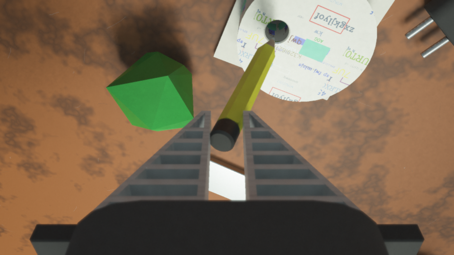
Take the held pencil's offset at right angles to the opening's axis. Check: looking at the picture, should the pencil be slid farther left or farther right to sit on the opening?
Farther right
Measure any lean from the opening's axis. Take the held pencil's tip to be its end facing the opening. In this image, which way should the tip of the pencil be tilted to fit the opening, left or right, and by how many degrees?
Left, 13 degrees
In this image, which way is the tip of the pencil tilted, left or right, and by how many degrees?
Right, 13 degrees
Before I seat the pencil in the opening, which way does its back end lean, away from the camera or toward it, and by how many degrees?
Toward the camera, by 2 degrees.
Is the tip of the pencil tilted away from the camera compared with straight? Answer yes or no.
yes
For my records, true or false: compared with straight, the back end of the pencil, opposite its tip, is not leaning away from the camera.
True
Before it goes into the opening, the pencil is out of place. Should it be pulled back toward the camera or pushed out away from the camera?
Pulled back
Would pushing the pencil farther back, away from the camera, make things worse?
Yes
